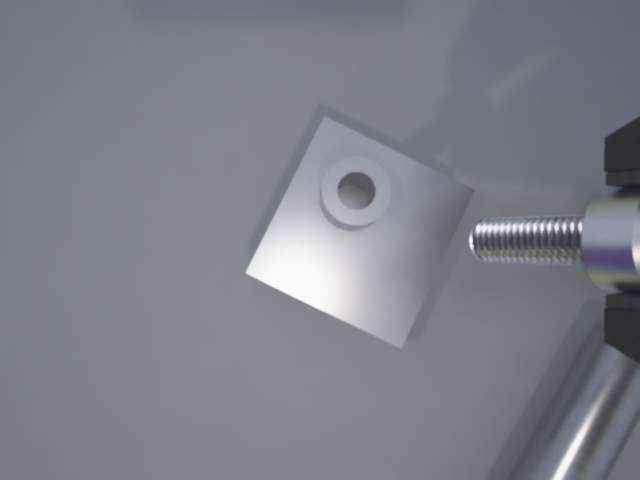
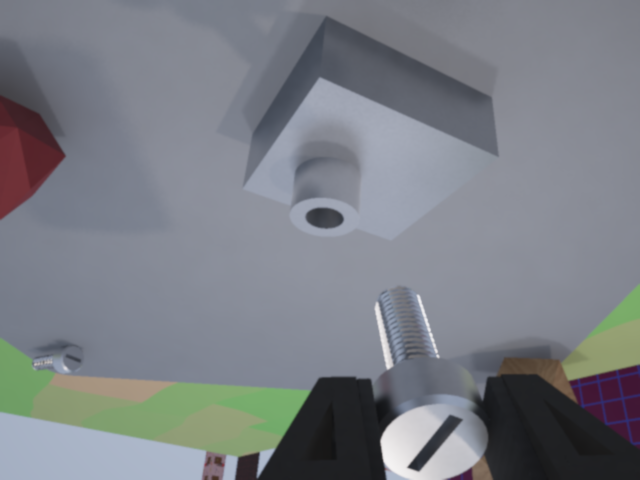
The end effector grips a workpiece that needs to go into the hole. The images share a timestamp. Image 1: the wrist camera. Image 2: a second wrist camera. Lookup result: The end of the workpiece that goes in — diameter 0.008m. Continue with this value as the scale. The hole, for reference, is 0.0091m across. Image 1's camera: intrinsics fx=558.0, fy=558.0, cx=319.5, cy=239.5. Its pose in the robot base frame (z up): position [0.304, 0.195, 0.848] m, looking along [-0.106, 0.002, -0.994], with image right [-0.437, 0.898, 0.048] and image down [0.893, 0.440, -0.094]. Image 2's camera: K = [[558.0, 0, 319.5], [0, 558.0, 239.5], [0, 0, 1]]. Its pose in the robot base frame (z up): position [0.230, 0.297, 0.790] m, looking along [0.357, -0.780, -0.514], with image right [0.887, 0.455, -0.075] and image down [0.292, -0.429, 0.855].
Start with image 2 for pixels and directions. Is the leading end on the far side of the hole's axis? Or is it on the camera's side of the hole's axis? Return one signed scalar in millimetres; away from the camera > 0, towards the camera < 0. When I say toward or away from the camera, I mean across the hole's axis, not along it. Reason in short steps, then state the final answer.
Image 2: leading end at (397, 303), hole at (324, 218)
Image 1: leading end at (482, 239), hole at (356, 190)
Let g be the gap along the axis, d the offset away from image 2's camera, and s the offset to the right in image 2
s ≈ 15.4 mm
In image 2 it looks 13.8 mm out along the axis: 0.84 g + 0.55 d - 0.04 s = 13.8
In image 1 it looks 24.2 mm across the axis (right is positive): -0.82 d + 0.57 s = 24.2
Solving: g = 29.5 mm, d = -18.8 mm
Final answer: -18.8
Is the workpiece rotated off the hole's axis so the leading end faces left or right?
left
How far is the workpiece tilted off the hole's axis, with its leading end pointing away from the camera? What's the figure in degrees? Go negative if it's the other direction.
31
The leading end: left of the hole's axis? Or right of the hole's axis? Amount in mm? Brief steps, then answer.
Leading end at (397, 303), hole at (324, 218)
Gap along the axis ≈ 29.4 mm
Pushed straight in, it lands at (397, 170)
Its miss has a component of 70.6 px right
Scale that way ≈ 4.6 px/mm
Offset = 70.6 / 4.6 = 15.3 mm
Final answer: right, 15.3 mm
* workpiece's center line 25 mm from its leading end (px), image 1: (620, 239)
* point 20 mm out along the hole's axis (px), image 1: (367, 172)
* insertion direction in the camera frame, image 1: [-0.05, 0.09, 0.99]
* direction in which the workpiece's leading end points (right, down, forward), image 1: [-0.56, 0.00, 0.83]
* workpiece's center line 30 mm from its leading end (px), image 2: (431, 436)
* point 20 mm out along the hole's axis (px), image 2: (317, 296)
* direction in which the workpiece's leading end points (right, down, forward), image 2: [-0.03, -0.47, 0.88]
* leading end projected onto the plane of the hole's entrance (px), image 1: (440, 251)
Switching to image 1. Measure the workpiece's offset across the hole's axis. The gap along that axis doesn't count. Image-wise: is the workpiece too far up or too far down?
Too far down
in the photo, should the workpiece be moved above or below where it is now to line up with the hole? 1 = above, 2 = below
1
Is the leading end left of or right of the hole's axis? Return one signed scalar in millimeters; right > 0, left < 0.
19.6
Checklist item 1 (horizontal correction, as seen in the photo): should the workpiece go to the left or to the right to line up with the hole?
Left
